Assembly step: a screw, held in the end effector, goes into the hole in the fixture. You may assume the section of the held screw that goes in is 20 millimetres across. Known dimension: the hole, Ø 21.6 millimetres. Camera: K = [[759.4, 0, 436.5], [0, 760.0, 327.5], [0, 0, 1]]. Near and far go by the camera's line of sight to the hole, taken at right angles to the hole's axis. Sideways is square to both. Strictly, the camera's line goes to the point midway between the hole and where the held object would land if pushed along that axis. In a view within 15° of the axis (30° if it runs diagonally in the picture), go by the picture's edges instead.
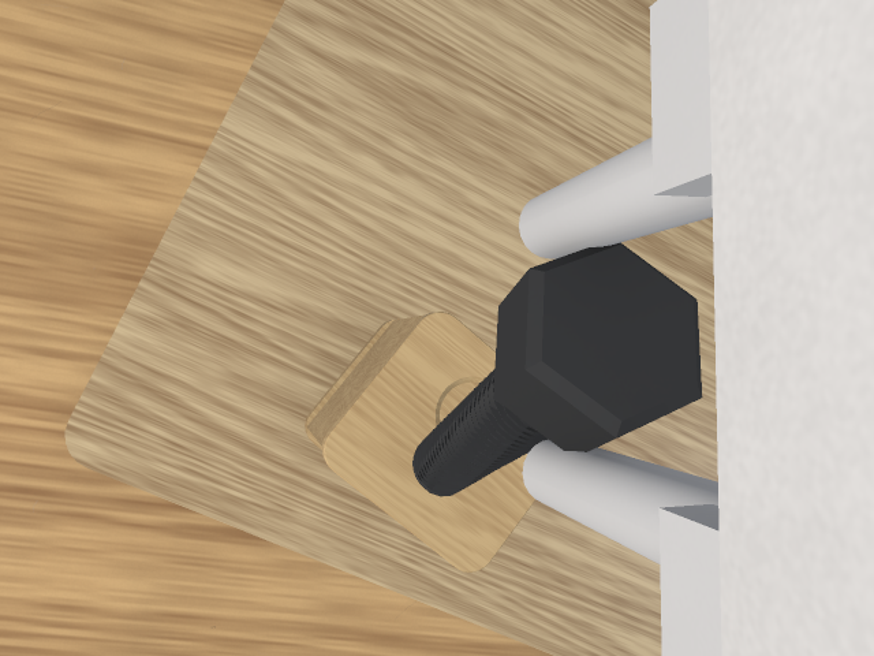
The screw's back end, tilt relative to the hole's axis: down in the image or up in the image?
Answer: Up

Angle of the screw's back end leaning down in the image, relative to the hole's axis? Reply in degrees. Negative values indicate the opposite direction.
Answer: -17

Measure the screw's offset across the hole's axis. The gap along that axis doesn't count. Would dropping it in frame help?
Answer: No

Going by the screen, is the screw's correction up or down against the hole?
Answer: The correction is up on the screen.

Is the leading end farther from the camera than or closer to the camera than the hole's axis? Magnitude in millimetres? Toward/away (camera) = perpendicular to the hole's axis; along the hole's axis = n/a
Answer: 7 mm closer
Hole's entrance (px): (472,414)
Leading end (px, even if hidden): (442,464)
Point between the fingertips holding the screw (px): (553,348)
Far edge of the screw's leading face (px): (468,475)
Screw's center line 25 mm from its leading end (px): (463,448)
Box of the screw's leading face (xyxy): [414, 436, 469, 494]
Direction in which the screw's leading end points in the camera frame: [-0.23, 0.35, 0.91]
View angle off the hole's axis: 18 degrees
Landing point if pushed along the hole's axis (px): (432,459)
